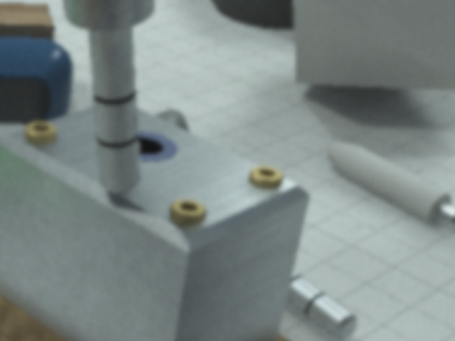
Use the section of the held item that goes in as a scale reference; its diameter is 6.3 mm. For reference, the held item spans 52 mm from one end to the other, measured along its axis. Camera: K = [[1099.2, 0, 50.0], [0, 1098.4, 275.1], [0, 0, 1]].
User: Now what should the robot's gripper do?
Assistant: Swing the held item's tail end 8 degrees right and 8 degrees to the far side, pivoting on its tip. Move the held item 0.0030 m right and 0.0172 m to the far side. Then push it straight in.
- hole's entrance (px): (143, 146)
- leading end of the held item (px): (120, 185)
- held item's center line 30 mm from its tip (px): (109, 9)
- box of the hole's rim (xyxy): [123, 137, 164, 155]
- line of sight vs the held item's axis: 54 degrees
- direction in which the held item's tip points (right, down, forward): [0.09, 0.76, 0.64]
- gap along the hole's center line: 0.0010 m
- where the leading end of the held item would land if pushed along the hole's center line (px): (119, 191)
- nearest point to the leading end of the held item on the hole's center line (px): (144, 140)
